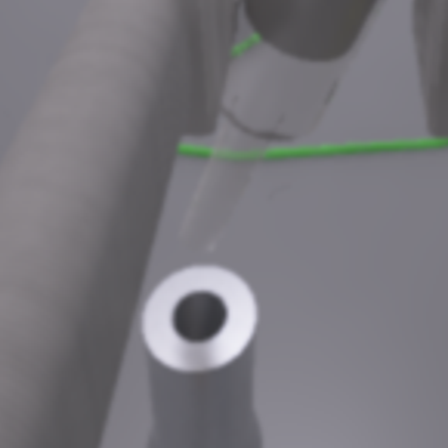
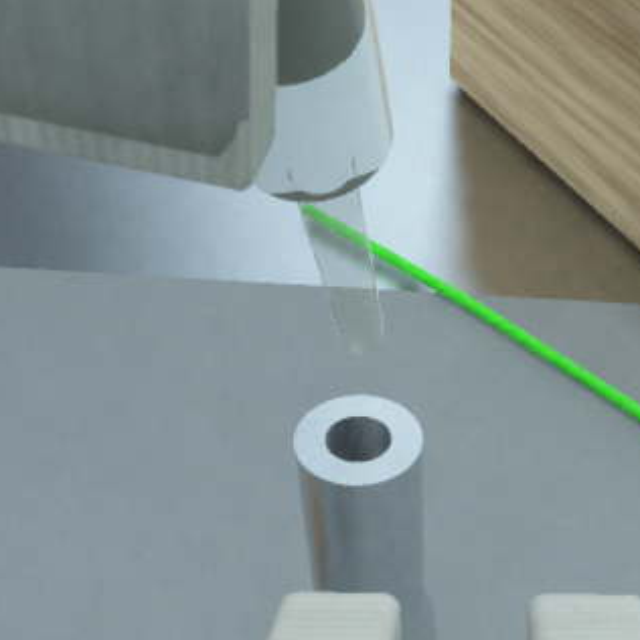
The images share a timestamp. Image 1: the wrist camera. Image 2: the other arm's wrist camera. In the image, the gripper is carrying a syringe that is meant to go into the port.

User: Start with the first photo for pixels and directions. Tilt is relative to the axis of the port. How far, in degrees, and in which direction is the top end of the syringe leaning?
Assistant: 16° to the right

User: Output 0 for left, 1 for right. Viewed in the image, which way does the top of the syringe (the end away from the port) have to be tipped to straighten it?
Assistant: 0

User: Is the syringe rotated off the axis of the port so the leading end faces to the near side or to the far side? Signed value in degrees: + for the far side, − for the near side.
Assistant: +6

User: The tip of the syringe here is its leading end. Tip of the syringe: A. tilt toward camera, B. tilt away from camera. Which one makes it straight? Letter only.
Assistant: A

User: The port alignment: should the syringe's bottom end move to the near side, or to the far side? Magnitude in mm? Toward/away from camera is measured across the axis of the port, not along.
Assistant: 1.1 mm to the near side

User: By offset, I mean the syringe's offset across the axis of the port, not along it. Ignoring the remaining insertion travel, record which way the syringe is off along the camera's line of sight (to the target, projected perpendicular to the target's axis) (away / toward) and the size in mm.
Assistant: Away, 1.1 mm
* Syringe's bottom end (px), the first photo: [199, 235]
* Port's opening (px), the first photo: [199, 315]
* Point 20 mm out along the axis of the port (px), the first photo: [195, 203]
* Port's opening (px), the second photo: [358, 438]
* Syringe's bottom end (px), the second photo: [362, 335]
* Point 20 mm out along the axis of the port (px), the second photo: [346, 271]
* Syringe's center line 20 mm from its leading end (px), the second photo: [324, 182]
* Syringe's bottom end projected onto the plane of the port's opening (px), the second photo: [369, 440]
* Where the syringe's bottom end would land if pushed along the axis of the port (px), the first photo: [201, 306]

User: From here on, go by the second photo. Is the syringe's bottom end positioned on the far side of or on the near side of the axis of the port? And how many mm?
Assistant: 0.3 mm to the near side
